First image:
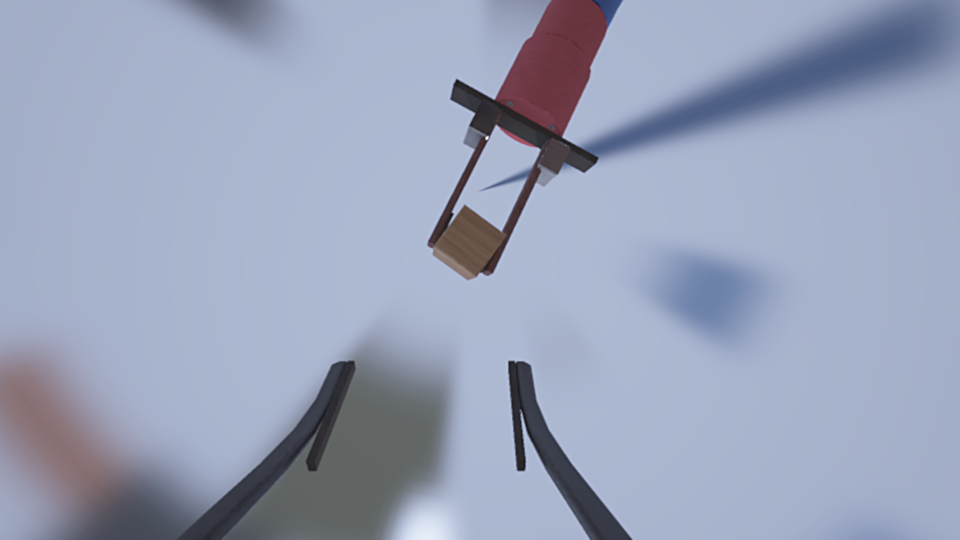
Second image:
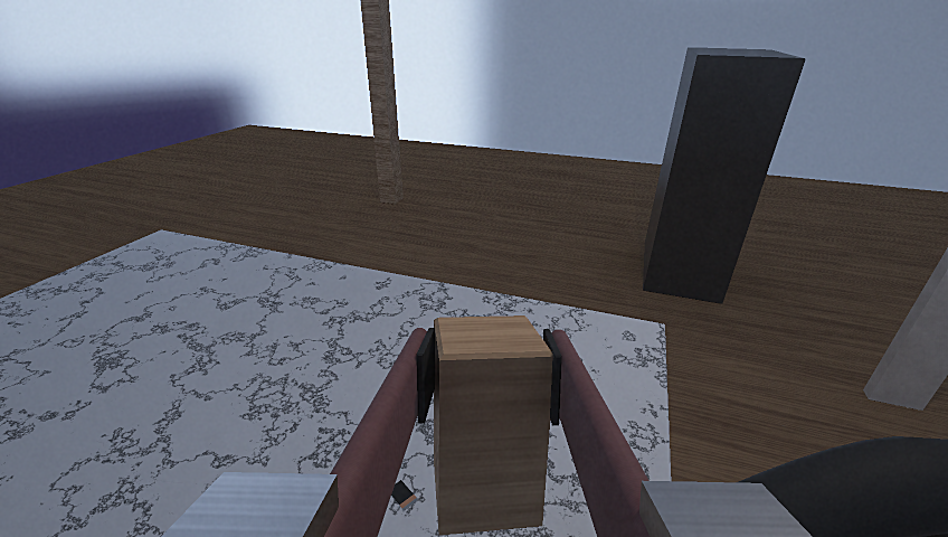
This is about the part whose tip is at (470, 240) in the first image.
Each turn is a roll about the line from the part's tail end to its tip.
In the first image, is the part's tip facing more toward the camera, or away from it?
toward

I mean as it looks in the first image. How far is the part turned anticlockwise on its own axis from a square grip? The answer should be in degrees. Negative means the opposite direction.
-9

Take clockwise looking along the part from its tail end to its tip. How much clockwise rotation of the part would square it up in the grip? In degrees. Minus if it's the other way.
9

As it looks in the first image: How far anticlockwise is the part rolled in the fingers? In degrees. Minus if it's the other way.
-9

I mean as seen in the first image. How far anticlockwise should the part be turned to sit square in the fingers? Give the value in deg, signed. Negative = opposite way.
9
